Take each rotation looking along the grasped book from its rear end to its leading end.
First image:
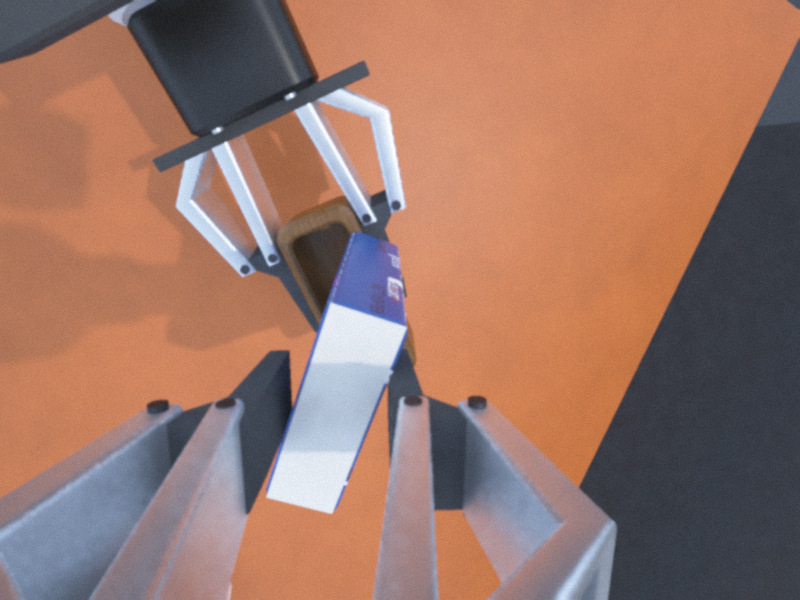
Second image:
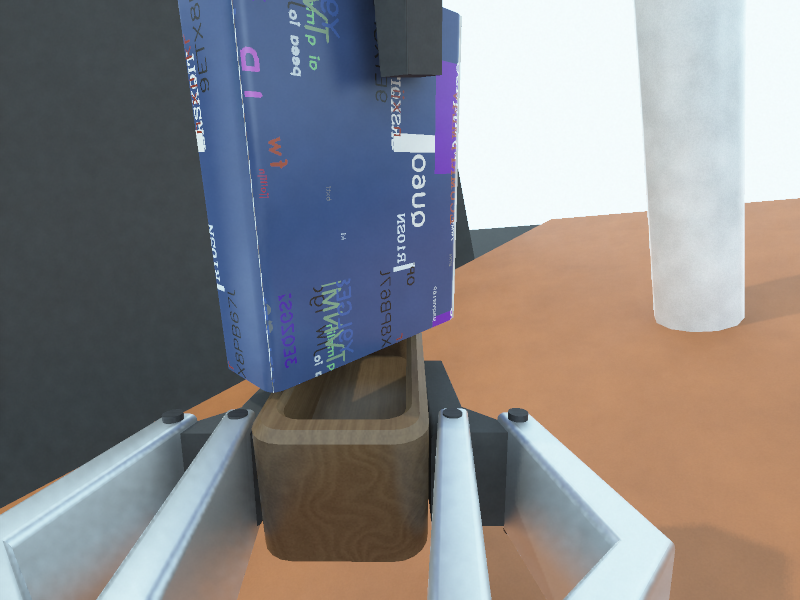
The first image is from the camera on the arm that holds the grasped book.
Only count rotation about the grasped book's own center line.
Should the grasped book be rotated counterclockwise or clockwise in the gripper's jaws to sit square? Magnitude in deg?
19° counterclockwise

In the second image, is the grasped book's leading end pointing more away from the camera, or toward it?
away

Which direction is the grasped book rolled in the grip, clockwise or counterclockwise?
clockwise
